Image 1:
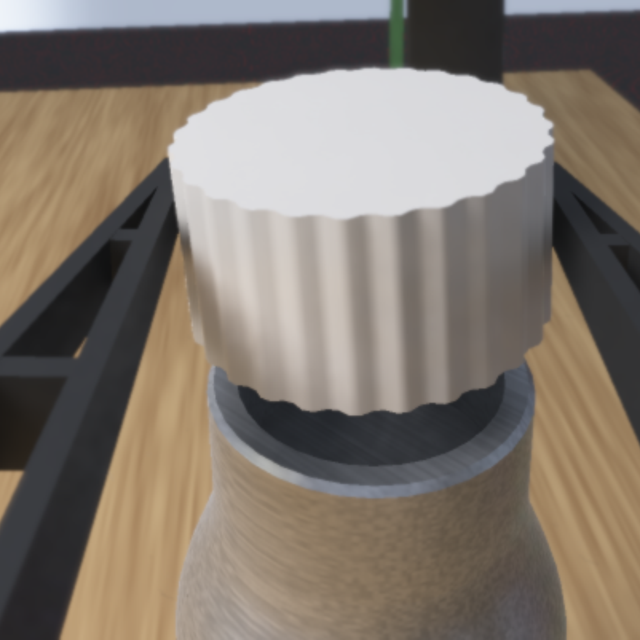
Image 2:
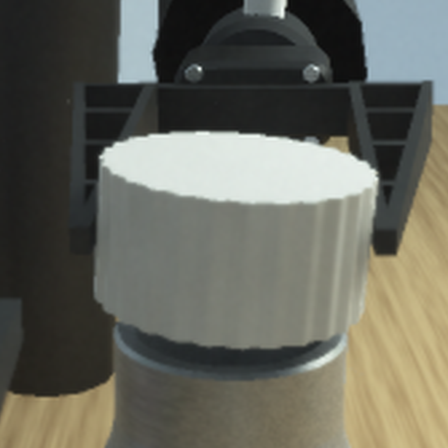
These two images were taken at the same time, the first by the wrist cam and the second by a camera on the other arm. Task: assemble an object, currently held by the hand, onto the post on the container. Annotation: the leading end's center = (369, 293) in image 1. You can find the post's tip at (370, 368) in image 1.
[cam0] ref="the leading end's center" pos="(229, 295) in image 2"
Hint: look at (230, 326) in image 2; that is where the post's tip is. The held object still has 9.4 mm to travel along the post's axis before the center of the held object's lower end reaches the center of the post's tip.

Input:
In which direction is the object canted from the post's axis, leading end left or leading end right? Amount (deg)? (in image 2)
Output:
left, 3.2°

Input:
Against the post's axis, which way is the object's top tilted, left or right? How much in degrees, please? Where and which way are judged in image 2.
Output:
right, 3.2°

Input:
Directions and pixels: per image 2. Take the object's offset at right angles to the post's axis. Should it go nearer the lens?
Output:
No

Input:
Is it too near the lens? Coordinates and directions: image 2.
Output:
Yes

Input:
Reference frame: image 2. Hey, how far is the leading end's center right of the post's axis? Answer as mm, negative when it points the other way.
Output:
-0.4

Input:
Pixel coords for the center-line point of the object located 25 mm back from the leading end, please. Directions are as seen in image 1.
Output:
(360, 146)

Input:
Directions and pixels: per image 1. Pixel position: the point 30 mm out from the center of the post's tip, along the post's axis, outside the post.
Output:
(370, 190)

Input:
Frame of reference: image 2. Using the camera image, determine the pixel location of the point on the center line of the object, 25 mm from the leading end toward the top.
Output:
(237, 177)

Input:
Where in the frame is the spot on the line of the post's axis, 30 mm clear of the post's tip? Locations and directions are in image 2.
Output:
(232, 190)

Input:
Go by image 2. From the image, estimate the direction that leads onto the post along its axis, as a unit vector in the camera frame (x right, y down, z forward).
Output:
[-0.01, 0.96, 0.26]

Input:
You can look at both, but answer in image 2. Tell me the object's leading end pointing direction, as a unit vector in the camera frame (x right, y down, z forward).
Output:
[-0.07, 0.96, 0.26]

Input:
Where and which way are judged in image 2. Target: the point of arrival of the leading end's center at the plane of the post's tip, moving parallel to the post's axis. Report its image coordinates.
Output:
(228, 337)

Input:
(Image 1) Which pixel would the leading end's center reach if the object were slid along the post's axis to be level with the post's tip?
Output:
(368, 345)

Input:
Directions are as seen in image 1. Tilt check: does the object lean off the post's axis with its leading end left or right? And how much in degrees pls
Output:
right, 3.2°

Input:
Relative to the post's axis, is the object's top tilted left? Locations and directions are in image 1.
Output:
yes

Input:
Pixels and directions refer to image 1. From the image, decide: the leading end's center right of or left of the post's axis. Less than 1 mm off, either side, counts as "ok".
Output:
ok
